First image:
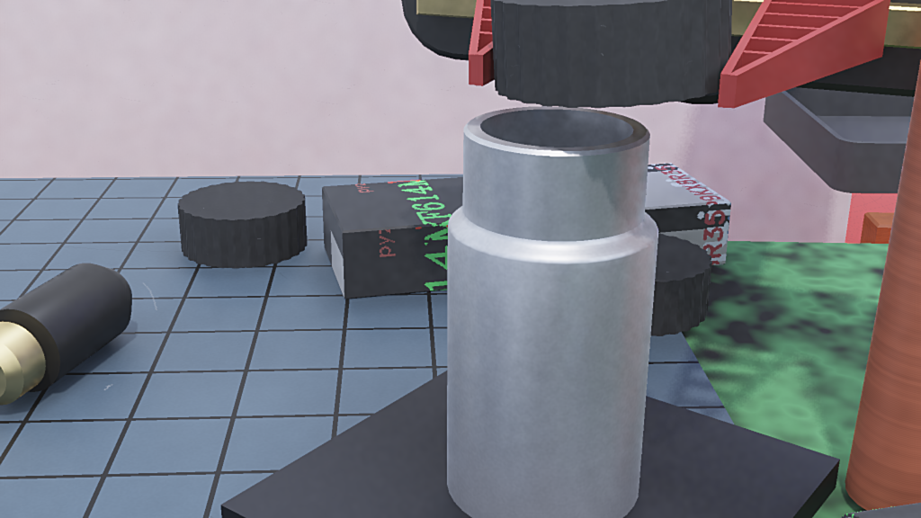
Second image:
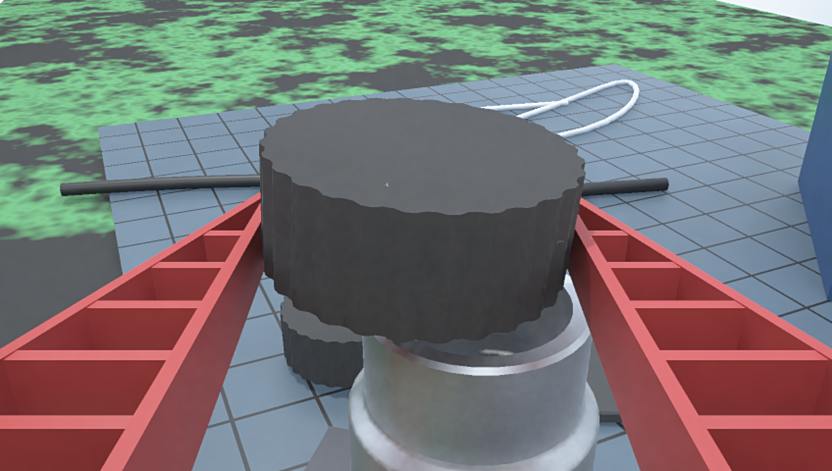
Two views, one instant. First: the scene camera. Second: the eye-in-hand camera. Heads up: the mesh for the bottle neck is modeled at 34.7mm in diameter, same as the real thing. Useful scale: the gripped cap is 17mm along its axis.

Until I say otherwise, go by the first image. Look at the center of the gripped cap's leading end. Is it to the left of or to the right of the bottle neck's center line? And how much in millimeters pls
right, 9.6 mm
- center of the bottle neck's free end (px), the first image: [556, 127]
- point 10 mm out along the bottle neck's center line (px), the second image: [479, 240]
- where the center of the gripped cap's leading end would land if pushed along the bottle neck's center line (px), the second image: [414, 306]
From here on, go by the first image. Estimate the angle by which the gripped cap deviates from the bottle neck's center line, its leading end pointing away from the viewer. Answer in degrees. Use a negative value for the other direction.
-1.1
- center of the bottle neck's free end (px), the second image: [476, 299]
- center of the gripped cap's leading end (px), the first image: [610, 83]
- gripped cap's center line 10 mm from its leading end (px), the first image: [610, 27]
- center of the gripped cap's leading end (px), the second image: [414, 255]
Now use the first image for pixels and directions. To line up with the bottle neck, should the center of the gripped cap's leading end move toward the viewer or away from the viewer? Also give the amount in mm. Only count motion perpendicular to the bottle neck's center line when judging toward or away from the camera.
away, 0.3 mm
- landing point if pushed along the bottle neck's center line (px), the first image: [608, 129]
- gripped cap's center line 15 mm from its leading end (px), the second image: [422, 156]
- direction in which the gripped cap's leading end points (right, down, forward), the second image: [-0.07, 0.89, 0.45]
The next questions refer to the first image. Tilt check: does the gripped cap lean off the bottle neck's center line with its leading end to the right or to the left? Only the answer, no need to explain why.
right
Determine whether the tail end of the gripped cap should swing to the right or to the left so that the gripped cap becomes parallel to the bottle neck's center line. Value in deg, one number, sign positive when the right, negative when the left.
4.1
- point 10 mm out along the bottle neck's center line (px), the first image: [558, 73]
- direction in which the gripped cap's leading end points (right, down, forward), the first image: [0.06, 0.94, 0.34]
